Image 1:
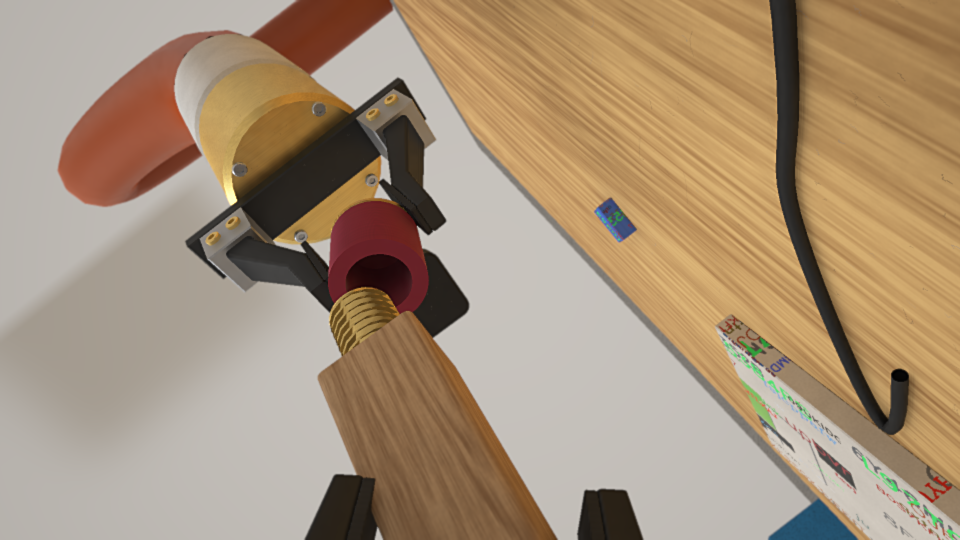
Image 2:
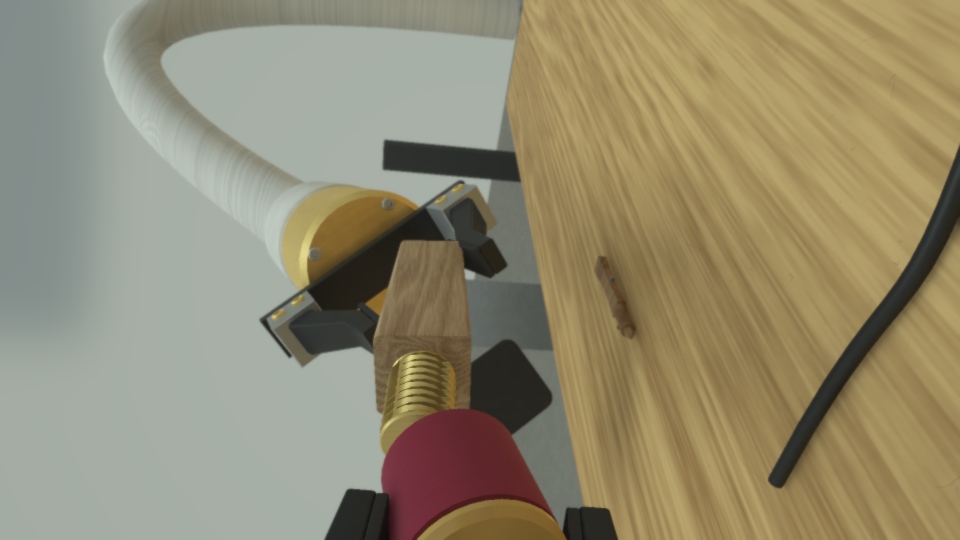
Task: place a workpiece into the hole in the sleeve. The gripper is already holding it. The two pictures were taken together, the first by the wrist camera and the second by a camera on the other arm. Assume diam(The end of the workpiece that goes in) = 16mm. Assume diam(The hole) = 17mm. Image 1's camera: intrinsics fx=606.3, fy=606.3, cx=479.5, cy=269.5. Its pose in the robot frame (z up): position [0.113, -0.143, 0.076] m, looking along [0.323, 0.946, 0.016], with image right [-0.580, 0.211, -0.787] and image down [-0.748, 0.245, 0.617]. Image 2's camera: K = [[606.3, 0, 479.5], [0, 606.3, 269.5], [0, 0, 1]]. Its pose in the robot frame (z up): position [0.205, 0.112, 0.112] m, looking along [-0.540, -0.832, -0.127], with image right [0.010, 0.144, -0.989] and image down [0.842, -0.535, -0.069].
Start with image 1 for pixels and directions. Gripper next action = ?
Swing the workpiece's tail end 14° to the left, pivoting on its tip. Shift the workpiece 4.8 mm to the right. Then push it straight in.
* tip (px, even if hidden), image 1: [361, 314]
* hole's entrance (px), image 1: [379, 283]
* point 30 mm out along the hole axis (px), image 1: [385, 354]
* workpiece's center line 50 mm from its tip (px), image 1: [439, 469]
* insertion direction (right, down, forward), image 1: [-0.19, -0.49, 0.85]
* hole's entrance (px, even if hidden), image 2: [451, 470]
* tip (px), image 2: [417, 443]
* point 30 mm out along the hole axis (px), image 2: [425, 391]
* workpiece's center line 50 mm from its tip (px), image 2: [427, 318]
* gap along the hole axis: 13.5 mm
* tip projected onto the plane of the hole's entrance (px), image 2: [428, 484]
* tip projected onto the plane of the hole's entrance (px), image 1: [360, 285]
